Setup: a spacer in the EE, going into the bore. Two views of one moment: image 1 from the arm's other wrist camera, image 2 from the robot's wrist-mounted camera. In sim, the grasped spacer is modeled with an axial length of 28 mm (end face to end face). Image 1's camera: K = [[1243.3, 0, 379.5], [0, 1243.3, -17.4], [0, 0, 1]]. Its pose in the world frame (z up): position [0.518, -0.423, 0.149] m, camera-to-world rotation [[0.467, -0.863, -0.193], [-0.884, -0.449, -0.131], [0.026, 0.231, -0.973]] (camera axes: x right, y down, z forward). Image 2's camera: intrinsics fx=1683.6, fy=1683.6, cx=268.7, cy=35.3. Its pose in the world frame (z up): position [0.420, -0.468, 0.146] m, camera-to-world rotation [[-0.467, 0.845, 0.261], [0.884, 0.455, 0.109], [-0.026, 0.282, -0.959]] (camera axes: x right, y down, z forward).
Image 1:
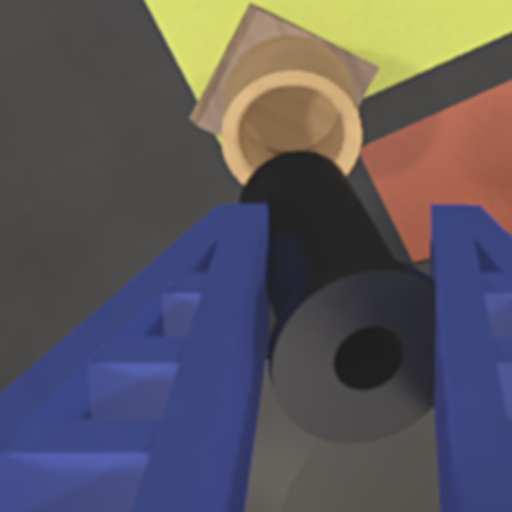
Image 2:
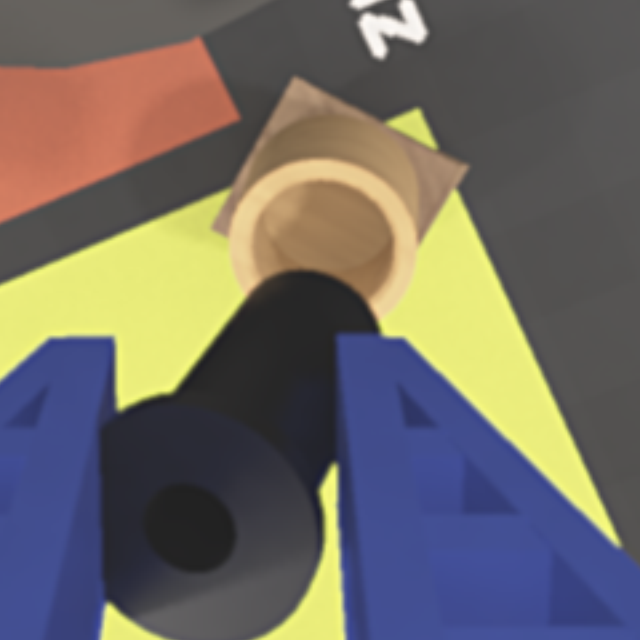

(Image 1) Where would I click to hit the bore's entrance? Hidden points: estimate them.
[291, 137]
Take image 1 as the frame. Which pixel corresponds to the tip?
[295, 203]
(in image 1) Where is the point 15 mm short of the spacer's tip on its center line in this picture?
[330, 276]
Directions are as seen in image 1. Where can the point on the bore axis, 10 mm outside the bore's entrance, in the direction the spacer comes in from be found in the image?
[294, 172]
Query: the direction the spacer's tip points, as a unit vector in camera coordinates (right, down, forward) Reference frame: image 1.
[-0.27, -0.28, 0.92]
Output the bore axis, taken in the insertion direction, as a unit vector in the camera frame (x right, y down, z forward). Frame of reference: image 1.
[-0.10, -0.27, 0.96]
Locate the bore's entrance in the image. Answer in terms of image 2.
[322, 249]
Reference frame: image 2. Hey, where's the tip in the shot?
[308, 342]
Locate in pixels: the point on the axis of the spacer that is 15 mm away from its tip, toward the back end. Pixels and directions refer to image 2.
[252, 430]
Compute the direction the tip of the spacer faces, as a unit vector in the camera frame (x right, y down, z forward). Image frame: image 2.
[0.27, -0.22, 0.94]
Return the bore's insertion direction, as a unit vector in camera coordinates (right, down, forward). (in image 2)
[0.10, -0.25, 0.96]
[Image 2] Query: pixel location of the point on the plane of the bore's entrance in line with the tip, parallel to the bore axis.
[324, 252]
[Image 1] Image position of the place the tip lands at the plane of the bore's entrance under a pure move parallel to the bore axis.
[290, 134]
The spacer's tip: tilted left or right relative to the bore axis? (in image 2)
Right
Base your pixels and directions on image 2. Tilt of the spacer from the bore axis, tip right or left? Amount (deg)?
10° right
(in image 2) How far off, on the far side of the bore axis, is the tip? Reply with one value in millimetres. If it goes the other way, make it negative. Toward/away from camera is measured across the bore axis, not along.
0.3
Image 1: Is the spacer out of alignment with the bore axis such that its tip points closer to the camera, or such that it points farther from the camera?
Closer
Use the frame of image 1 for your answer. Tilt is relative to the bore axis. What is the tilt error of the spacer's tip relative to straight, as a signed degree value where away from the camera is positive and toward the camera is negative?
-2°
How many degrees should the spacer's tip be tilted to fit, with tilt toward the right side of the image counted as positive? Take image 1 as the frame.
10°
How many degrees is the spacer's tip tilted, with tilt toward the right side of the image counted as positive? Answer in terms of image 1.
-10°
